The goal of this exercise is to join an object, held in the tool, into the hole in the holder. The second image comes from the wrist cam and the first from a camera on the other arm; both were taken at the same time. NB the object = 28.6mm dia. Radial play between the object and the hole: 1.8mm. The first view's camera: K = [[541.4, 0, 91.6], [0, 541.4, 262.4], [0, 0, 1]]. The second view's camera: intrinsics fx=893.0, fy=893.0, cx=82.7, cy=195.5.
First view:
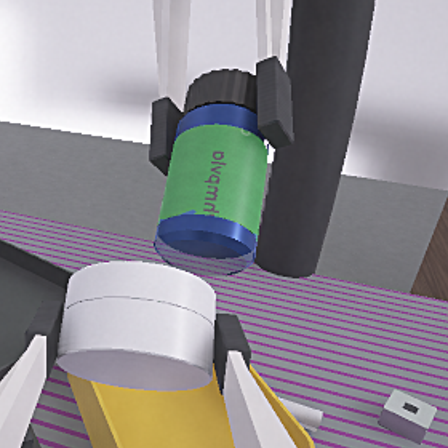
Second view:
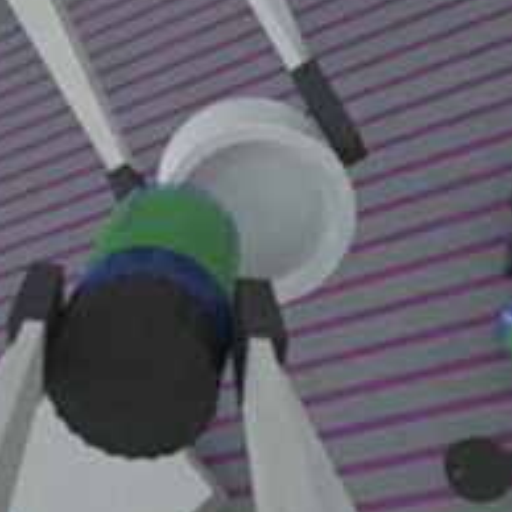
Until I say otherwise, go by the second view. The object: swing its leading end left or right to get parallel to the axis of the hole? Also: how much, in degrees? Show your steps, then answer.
Leading end at [172, 242]
50 mm back along its center line: [136, 362]
If it were straight, that would be at [171, 364]
The difference has a component of 34.7 px left
At about 6.3 px/mm, that's 34.7 / 6.3 = 5.5 mm
Its back end leans asin(5.5 / 50) = 6° that way, so its leading end points right
Answer: 6° left
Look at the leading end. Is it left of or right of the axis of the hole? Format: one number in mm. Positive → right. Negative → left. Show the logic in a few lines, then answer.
Leading end at [172, 242], hole at [255, 219]
Gap along the axis ≈ 9.0 mm
Pushed straight in, it lands at [173, 226]
Its miss has a component of 82.6 px left
Scale that way ≈ 4.62 px/mm
Offset = 82.6 / 4.62 = 17.9 mm
Answer: -17.9
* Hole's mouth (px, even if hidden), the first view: [141, 292]
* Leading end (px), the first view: [201, 259]
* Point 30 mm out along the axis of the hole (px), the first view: [150, 204]
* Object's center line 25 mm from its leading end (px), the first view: [214, 183]
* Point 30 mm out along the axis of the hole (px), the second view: [268, 278]
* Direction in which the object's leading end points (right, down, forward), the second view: [0.21, -0.34, 0.92]
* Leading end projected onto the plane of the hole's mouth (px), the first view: [200, 288]
